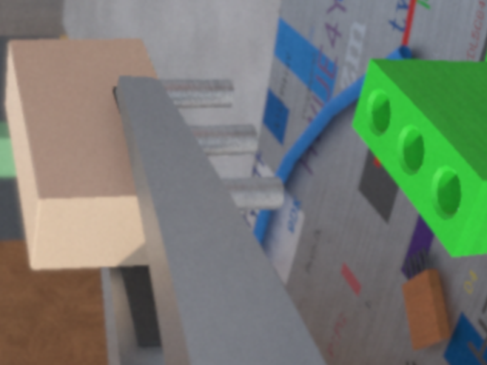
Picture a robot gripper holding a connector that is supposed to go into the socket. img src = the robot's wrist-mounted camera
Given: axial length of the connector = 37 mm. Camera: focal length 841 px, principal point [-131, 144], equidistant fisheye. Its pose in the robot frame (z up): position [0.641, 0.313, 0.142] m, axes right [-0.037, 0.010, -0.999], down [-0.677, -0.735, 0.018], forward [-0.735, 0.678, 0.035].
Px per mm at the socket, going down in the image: 6.1
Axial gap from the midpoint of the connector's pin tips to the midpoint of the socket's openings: 30 mm
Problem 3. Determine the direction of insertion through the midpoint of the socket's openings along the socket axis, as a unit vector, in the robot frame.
[0.00, 0.00, -1.00]
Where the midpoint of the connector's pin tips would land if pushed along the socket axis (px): [406, 136]
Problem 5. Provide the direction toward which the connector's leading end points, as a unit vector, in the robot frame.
[0.02, -0.01, -1.00]
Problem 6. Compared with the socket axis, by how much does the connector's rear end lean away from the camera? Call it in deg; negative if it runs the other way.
1
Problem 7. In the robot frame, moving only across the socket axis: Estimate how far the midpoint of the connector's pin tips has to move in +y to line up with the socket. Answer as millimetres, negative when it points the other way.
-2
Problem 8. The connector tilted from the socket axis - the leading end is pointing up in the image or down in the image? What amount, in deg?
0 degrees
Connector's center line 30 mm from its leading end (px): [63, 144]
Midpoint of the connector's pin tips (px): [252, 139]
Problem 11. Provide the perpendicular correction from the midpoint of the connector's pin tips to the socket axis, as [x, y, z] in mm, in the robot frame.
[-0.6, -2.4, 0.0]
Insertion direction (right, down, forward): [1.00, -0.02, -0.03]
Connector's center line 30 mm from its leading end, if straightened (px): [64, 143]
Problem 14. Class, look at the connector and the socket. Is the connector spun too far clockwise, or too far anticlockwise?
clockwise
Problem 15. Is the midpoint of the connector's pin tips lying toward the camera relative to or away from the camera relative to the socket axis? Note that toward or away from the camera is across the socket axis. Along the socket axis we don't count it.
Away
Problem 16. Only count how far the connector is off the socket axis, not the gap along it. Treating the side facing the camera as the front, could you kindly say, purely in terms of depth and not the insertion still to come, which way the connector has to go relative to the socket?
Toward the front
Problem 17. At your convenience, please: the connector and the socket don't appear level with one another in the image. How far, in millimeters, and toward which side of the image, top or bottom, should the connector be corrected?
Toward the bottom, 2 mm
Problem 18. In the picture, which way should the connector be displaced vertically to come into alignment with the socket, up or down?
Down
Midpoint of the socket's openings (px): [410, 150]
